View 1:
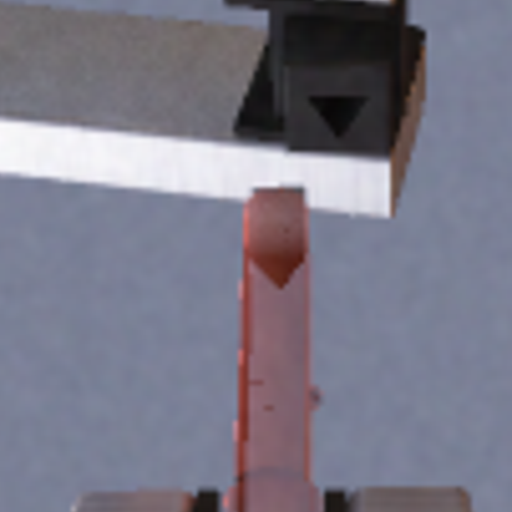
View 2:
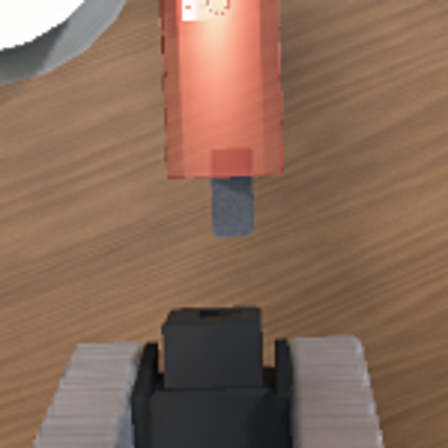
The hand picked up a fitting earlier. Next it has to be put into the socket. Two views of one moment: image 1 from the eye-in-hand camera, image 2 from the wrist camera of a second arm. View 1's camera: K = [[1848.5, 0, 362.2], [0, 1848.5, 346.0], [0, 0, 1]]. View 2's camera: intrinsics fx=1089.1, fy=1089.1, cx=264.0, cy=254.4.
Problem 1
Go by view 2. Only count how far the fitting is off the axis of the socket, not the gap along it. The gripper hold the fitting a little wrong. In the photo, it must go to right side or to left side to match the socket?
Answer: Left side
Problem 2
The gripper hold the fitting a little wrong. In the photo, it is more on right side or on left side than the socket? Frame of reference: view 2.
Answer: Right side
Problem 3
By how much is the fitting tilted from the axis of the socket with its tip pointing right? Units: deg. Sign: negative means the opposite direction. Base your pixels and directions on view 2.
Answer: 0.2
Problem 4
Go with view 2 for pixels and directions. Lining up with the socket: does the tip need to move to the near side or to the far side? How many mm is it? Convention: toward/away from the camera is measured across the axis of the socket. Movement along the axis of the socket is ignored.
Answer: far side, 5 mm
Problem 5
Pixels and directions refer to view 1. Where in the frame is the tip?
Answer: [279, 197]
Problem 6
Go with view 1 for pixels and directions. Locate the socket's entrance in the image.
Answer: [338, 111]
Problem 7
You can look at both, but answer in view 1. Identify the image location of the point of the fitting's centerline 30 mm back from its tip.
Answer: [275, 445]
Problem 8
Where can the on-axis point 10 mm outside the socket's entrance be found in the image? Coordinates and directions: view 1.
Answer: [338, 181]
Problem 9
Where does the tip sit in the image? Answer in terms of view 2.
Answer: [227, 235]
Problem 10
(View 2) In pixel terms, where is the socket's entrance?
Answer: [213, 313]
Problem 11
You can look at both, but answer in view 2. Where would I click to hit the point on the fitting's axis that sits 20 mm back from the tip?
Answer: [221, 49]
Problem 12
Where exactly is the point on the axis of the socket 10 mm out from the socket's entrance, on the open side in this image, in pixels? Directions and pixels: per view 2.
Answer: [210, 226]
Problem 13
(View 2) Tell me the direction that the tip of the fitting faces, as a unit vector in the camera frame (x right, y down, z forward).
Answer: [0.03, 0.99, 0.09]
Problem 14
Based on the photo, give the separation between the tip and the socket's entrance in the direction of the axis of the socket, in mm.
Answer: 9 mm
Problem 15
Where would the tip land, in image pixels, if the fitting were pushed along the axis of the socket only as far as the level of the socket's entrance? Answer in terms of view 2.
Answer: [230, 321]
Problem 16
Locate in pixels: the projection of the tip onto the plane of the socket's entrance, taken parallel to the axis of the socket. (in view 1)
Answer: [282, 131]
